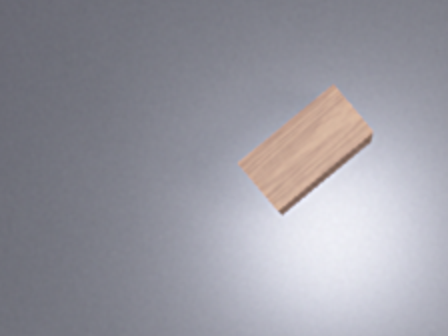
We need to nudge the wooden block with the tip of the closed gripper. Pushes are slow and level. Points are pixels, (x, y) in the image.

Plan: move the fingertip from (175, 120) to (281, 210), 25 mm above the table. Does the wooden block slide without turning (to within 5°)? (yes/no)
no
